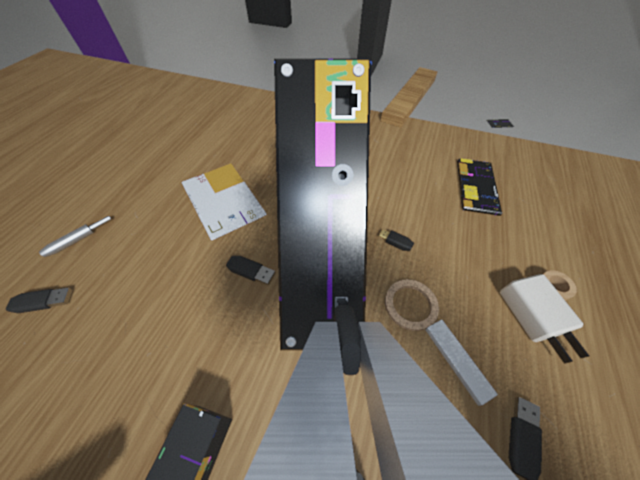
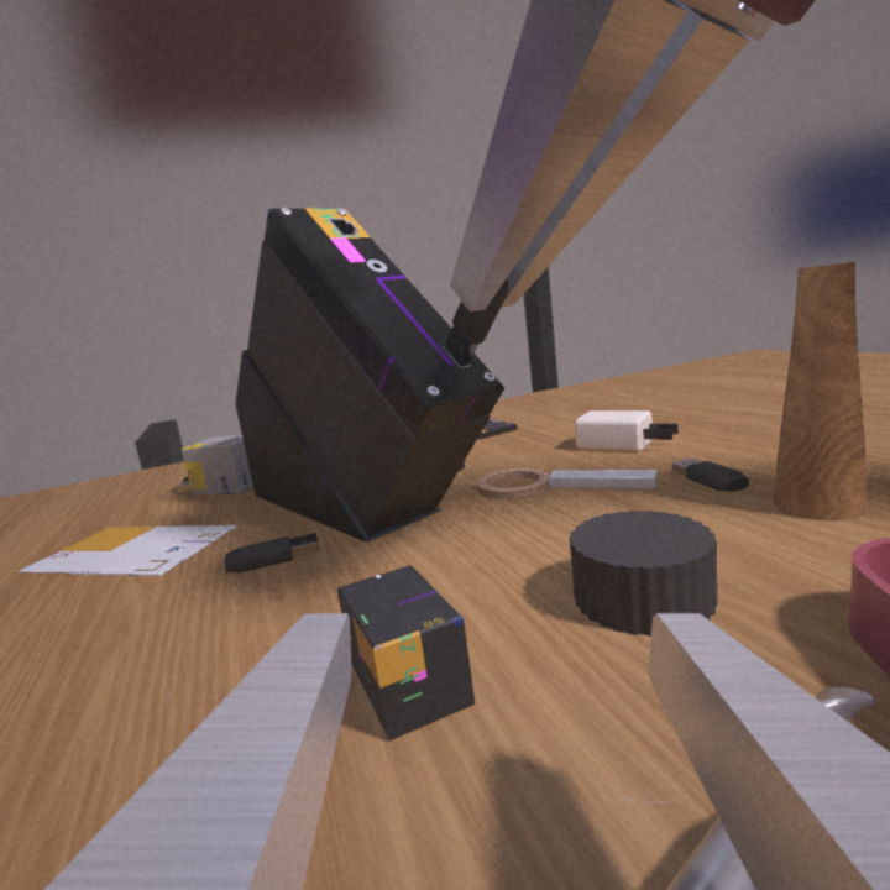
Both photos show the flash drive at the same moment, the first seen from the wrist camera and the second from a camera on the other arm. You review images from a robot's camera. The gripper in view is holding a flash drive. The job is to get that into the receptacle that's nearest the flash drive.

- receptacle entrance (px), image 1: (341, 310)
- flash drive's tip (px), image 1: (341, 310)
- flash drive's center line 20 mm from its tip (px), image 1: (345, 330)
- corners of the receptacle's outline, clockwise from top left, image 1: (336, 297), (346, 297), (346, 323), (335, 323)
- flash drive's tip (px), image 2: (456, 355)
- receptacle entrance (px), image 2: (456, 356)
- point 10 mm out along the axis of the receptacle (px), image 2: (465, 336)
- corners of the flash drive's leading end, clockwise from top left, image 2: (443, 346), (451, 345), (469, 364), (460, 366)
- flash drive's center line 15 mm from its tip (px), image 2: (470, 325)
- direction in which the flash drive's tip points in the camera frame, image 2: [-0.34, 0.65, 0.68]
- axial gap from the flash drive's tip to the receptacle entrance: 0.2 mm
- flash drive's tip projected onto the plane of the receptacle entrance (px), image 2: (455, 356)
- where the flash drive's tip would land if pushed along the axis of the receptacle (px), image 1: (341, 310)
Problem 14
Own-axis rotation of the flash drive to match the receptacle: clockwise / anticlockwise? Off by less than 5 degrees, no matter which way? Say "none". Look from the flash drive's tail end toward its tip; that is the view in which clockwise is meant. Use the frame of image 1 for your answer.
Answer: none
